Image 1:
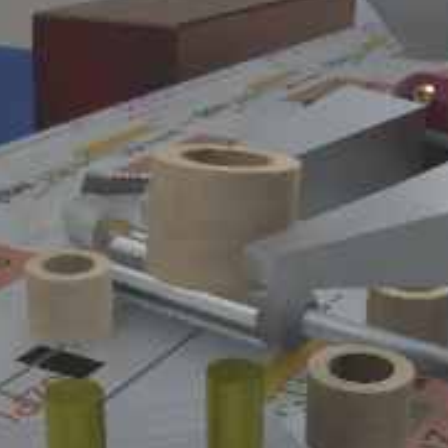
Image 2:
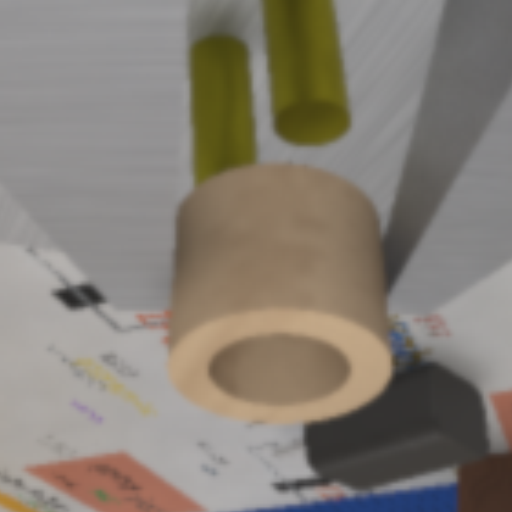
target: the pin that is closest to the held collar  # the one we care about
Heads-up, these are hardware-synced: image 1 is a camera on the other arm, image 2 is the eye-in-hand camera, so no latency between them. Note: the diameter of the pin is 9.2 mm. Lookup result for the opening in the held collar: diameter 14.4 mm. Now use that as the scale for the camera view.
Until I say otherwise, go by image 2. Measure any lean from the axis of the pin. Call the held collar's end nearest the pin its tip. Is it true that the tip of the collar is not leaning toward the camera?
Yes

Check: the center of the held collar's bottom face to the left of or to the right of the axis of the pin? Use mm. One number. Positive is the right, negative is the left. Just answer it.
-5

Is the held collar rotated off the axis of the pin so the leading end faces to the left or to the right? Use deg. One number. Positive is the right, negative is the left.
1.7

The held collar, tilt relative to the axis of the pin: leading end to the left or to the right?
Right

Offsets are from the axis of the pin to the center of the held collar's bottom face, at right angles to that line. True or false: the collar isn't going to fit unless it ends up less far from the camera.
False

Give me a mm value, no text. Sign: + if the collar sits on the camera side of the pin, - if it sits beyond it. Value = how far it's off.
1

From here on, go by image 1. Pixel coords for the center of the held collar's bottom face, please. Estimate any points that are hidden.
(218, 272)

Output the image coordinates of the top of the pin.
(235, 370)

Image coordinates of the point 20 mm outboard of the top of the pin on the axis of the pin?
(237, 251)

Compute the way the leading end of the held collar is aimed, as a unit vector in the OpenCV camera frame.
[-0.09, 0.97, 0.22]

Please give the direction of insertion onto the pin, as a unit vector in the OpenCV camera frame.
[-0.05, 0.95, 0.32]

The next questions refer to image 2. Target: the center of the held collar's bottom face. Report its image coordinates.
(276, 229)

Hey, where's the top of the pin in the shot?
(312, 124)

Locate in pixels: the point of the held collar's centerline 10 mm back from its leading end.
(278, 305)

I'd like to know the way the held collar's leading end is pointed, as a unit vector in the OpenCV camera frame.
[0.07, -0.91, 0.41]

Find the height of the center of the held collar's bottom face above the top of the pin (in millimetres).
15

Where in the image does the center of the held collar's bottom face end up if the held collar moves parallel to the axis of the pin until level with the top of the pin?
(268, 121)

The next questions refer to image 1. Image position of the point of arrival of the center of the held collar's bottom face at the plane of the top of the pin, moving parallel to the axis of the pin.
(217, 358)

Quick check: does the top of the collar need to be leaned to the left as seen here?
Yes.

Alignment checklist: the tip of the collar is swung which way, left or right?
left

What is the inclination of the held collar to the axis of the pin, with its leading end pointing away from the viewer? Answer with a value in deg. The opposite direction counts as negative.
-5.8

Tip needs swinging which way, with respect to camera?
Away from the camera.
